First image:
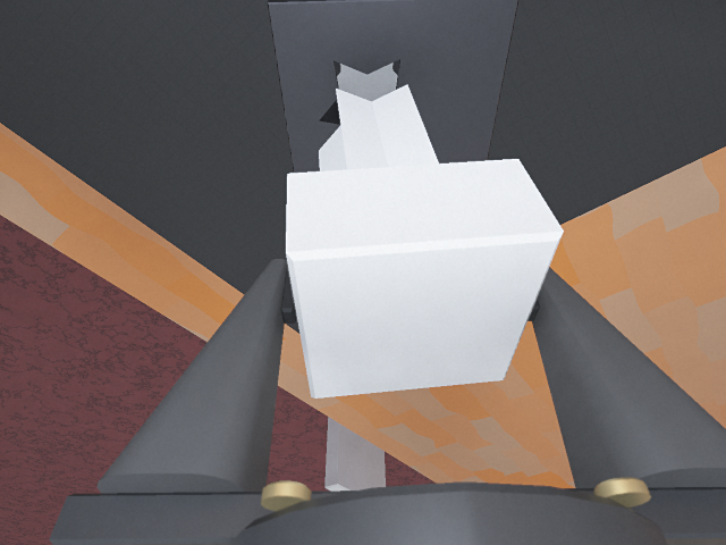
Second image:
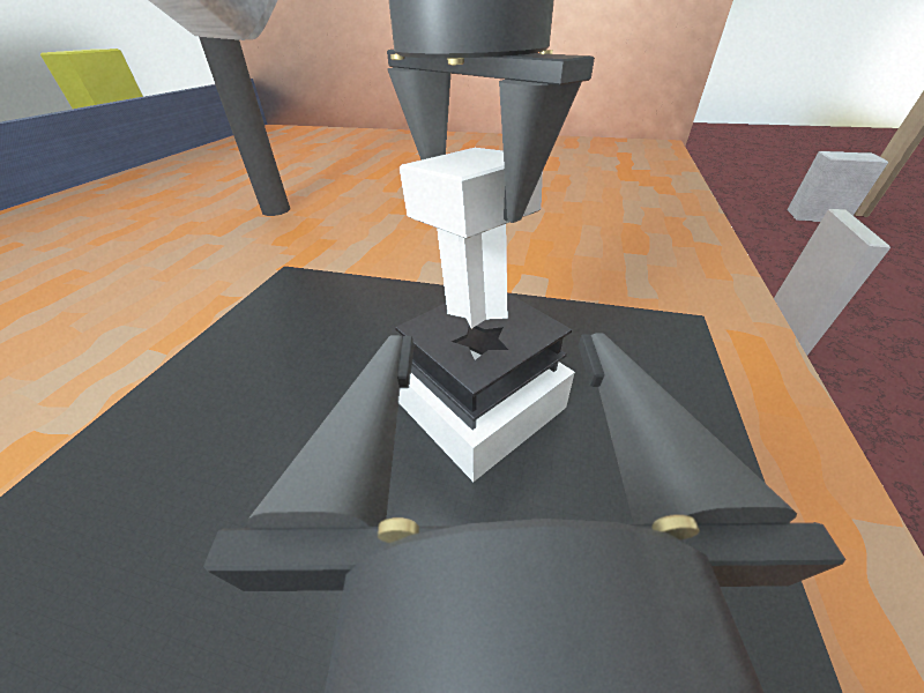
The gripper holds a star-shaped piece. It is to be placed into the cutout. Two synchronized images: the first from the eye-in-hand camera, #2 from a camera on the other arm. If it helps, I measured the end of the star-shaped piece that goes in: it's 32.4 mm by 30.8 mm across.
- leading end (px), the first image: x=371, y=131
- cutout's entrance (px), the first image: x=367, y=104
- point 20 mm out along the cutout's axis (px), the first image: x=368, y=134
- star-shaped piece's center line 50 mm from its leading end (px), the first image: x=397, y=244
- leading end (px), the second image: x=479, y=310
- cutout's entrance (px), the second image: x=481, y=339
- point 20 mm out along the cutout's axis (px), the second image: x=481, y=311
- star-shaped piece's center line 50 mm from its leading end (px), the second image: x=473, y=217
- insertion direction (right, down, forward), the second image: [0.02, 0.76, 0.65]
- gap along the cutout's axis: 20.3 mm
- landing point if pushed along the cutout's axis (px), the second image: x=479, y=339
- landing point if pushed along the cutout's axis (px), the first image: x=370, y=100
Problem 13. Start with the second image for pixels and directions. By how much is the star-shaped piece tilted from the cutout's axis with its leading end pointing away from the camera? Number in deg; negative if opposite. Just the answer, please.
-4
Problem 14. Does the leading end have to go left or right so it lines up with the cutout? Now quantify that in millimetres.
right, 1.4 mm
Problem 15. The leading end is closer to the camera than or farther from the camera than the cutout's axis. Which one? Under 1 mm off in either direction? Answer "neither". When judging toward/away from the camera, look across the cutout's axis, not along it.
neither
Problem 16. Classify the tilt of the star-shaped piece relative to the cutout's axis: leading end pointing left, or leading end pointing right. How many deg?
right, 4 degrees
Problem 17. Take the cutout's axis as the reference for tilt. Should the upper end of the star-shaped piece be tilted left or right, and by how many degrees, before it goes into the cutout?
Right, 4 degrees
